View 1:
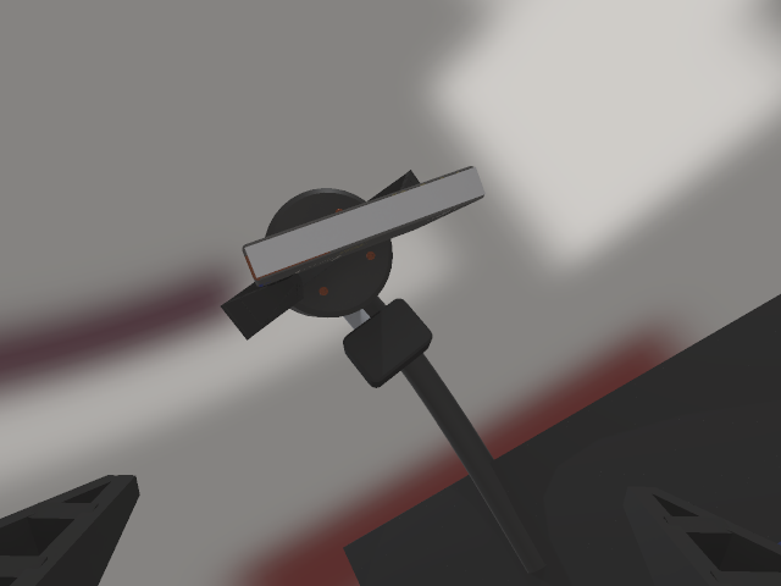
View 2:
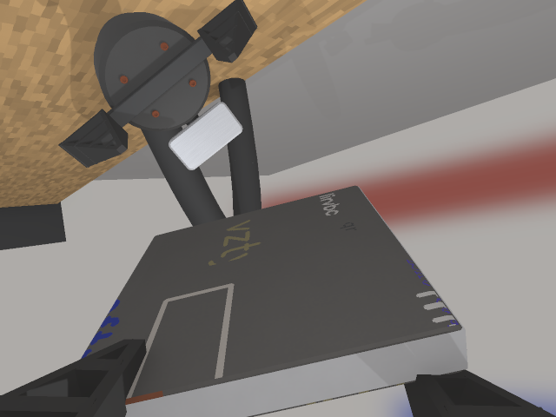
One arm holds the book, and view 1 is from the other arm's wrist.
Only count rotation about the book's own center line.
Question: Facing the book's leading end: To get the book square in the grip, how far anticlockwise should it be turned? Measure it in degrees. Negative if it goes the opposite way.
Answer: 16
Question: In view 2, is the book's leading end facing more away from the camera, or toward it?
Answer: Away
